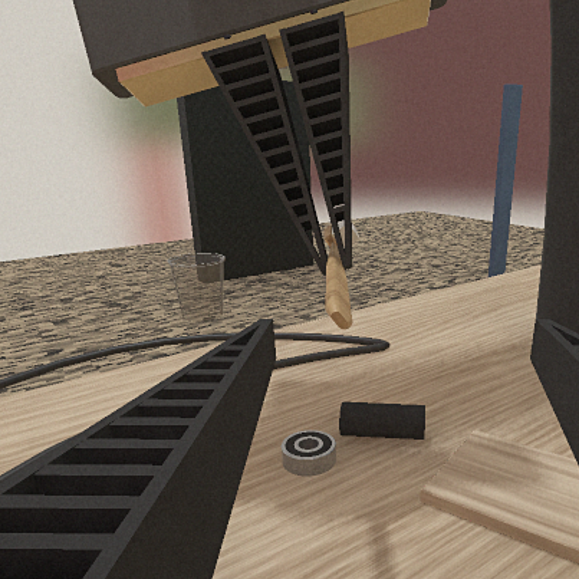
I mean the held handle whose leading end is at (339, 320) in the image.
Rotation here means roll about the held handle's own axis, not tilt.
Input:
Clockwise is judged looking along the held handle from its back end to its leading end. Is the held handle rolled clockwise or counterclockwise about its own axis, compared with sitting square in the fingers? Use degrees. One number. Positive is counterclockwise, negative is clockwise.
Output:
-22
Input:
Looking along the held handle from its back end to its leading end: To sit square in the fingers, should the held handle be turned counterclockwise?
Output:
yes
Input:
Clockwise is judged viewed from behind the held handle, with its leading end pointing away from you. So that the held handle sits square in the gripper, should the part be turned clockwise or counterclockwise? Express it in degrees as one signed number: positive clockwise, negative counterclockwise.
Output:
-22
